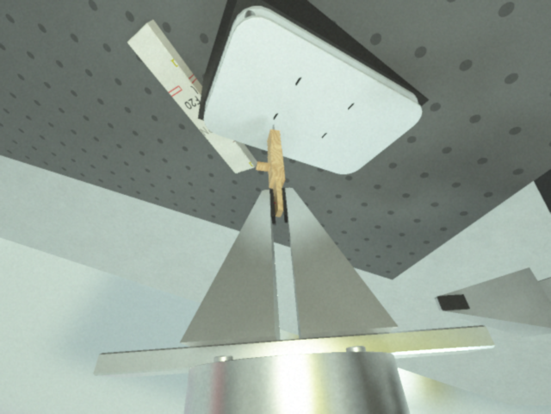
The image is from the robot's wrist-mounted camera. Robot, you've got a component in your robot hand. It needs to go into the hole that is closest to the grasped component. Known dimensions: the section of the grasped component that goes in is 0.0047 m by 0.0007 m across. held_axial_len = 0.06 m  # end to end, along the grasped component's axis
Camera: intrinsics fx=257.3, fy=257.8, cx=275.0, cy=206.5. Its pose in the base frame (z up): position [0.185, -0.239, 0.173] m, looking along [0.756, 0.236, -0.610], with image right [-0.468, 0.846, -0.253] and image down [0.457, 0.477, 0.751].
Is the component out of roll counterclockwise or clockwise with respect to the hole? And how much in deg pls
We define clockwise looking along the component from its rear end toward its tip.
Can't tell exactly from this view: probably between 19.0° clockwise and 19.0° counterclockwise. I'd look again from closer, or from another side.
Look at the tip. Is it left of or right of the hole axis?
Left
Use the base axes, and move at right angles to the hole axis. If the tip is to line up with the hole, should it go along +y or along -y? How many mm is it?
+y, 1 mm
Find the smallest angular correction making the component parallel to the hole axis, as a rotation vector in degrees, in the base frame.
[-2, 5, -2]
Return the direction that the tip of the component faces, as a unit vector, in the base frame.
[0.08, -0.30, -0.95]
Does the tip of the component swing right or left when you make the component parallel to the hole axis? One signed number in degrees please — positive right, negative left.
0.6
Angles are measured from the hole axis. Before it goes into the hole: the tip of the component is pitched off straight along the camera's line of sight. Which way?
Away from the lens
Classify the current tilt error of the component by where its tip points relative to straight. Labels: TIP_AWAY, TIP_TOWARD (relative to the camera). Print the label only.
TIP_AWAY
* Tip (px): x=272, y=127
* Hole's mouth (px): x=275, y=116
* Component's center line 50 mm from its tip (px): x=277, y=195
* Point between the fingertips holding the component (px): x=277, y=192
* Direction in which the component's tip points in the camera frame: [-0.06, -0.82, 0.57]
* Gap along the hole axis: 8 mm
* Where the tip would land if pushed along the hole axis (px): x=272, y=118
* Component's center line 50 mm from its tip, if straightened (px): x=277, y=200
